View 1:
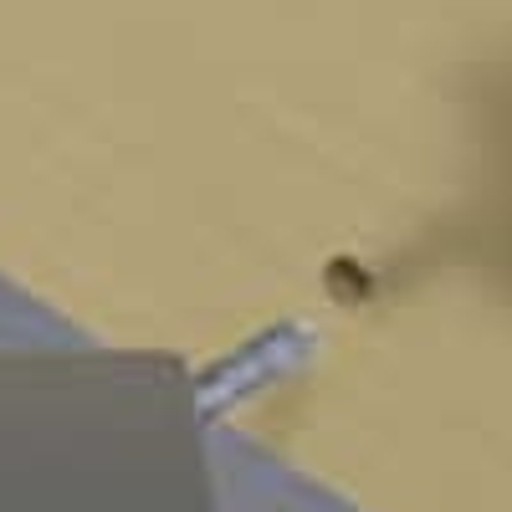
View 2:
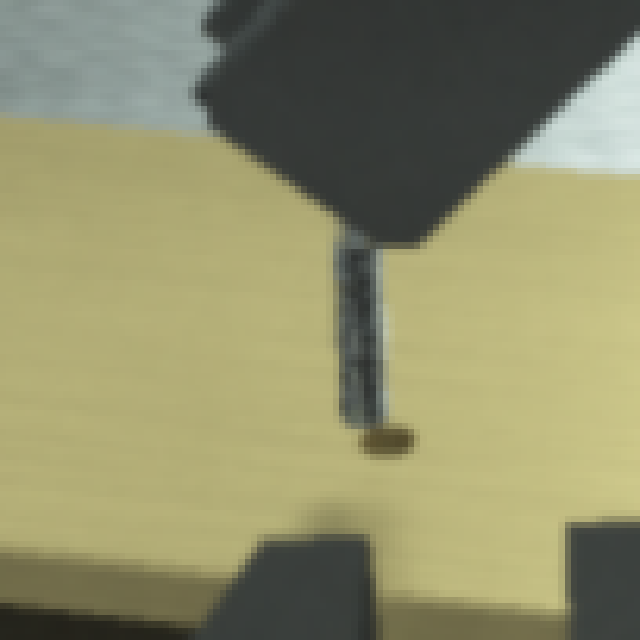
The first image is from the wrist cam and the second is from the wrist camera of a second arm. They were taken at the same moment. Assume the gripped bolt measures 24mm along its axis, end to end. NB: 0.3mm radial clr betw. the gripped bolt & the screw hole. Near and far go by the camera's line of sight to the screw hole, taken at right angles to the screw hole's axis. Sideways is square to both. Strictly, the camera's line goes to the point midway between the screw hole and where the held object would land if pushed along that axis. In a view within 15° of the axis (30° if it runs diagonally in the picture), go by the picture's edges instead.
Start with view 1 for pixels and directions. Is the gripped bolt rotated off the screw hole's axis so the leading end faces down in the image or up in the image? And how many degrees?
0 degrees
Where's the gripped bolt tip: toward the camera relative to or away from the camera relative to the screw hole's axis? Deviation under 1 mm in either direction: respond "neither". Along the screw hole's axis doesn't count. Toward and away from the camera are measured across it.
Away
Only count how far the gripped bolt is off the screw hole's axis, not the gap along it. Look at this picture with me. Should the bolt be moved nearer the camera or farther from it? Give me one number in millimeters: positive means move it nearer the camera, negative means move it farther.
+2.9 mm
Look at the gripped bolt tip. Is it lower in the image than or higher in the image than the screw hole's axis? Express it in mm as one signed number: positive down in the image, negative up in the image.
1.2
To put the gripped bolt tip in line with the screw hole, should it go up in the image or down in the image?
Up
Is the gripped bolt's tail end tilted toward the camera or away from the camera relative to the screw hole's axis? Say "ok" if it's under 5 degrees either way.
ok
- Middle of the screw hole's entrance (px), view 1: (347, 282)
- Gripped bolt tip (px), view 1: (294, 339)
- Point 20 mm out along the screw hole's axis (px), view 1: (147, 406)
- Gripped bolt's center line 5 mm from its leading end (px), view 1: (246, 369)
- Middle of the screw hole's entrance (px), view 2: (387, 441)
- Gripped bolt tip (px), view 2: (364, 417)
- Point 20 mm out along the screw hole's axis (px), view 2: (378, 160)
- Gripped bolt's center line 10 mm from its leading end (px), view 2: (358, 276)
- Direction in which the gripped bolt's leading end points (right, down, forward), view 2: [0.01, 0.92, 0.40]
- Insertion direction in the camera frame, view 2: [0.01, 0.92, 0.40]
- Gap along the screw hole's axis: 3.7 mm
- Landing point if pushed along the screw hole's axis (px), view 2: (366, 467)
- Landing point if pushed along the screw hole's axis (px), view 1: (328, 317)
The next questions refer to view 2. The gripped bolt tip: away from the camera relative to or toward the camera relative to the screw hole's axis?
Toward
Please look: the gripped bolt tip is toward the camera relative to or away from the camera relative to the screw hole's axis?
Toward
